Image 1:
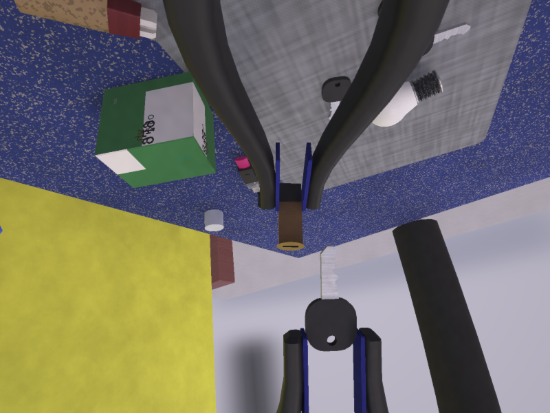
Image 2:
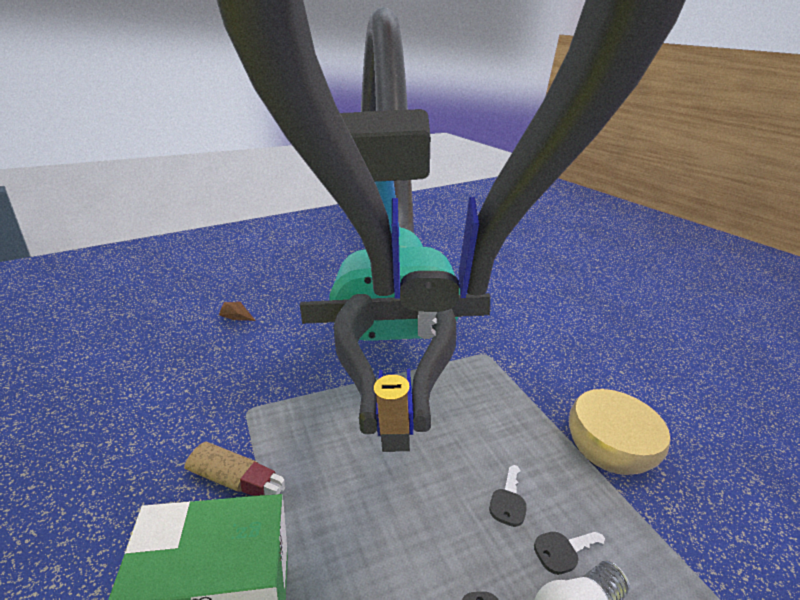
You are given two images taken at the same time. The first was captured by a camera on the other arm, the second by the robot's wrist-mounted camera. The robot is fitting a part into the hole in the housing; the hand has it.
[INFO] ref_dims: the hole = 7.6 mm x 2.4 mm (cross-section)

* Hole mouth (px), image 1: [290, 246]
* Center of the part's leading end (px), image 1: [329, 246]
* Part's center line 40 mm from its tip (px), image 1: [331, 345]
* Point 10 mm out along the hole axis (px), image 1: [290, 267]
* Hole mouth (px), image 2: [391, 386]
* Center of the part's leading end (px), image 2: [426, 336]
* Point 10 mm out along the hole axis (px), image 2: [389, 366]
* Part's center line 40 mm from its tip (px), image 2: [430, 277]
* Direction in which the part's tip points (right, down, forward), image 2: [0.02, 0.57, 0.82]
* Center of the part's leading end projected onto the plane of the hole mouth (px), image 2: [426, 349]
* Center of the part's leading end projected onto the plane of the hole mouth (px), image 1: [328, 230]

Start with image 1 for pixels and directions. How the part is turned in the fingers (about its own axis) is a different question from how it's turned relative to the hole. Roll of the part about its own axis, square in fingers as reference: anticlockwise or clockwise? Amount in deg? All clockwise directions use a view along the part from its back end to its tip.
Clockwise, 1.7 deg

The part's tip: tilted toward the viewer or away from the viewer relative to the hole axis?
Toward

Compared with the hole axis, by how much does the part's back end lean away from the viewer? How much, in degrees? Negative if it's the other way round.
23.9

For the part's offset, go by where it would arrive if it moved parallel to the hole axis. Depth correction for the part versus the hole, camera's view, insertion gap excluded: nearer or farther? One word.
farther

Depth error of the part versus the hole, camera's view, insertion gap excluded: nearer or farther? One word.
nearer
